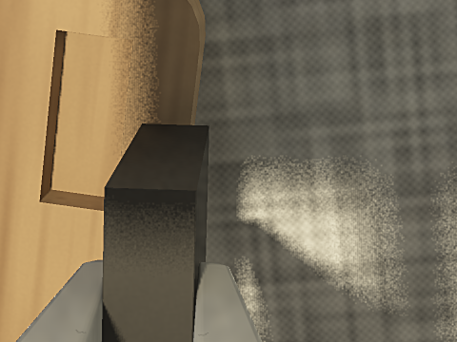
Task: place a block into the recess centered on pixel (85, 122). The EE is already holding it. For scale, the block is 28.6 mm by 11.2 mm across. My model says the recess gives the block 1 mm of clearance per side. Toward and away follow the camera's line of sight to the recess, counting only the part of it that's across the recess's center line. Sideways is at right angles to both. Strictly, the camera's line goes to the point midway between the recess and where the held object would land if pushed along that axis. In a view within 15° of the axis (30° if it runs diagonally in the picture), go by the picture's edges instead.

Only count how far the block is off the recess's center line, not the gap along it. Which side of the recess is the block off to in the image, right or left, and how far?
Right, 20.1 mm
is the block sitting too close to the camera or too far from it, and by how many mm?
too far from the camera, 4.5 mm
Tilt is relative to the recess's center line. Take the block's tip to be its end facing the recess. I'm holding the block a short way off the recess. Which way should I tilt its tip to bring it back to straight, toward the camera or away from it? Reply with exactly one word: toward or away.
toward
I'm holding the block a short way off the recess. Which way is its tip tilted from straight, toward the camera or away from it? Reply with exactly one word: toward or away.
away
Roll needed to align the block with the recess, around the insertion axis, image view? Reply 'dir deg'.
cw 6
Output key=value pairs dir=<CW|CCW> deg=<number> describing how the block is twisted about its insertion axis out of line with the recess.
dir=CCW deg=6
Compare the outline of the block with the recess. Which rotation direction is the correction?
Clockwise
